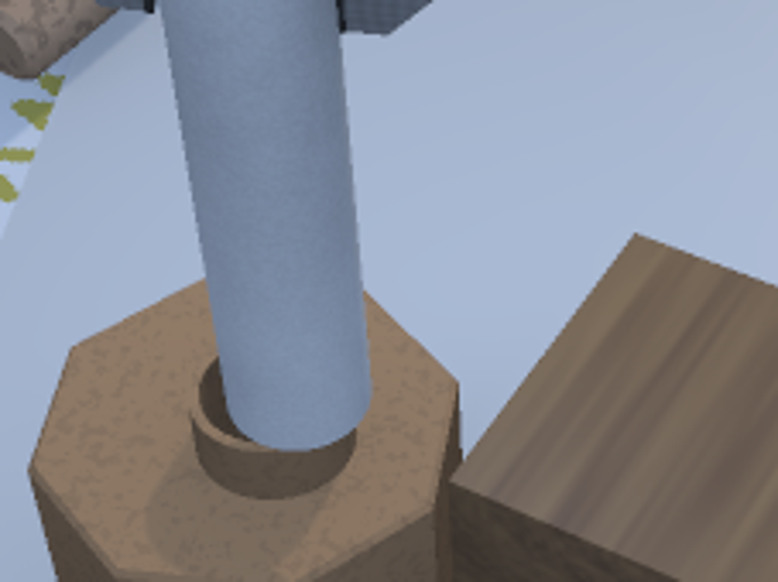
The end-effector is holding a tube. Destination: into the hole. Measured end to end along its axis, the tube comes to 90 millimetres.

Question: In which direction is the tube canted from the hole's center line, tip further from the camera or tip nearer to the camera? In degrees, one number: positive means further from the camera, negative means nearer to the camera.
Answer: 2

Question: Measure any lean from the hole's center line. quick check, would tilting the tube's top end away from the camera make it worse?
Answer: no

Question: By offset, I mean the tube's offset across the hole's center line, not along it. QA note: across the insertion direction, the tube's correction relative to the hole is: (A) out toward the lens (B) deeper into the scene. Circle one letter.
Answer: B

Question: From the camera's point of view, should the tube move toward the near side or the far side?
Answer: Toward the far side.

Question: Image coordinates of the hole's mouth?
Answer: (269, 388)

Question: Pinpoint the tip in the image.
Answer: (299, 393)

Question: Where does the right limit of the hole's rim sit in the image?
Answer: (340, 379)

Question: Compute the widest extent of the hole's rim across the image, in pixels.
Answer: 143 px

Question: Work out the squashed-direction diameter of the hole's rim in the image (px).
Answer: 104 px

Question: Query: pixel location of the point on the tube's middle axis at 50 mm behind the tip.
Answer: (265, 133)

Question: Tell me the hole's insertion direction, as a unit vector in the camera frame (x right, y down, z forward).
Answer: [0.02, 0.65, 0.76]

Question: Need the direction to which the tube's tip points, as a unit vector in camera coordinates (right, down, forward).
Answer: [0.02, 0.62, 0.79]

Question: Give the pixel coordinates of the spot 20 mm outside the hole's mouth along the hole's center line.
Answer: (255, 291)

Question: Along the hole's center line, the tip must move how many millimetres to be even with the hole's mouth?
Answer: 7.6 mm

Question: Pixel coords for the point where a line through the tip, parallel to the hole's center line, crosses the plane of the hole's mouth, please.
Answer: (303, 429)
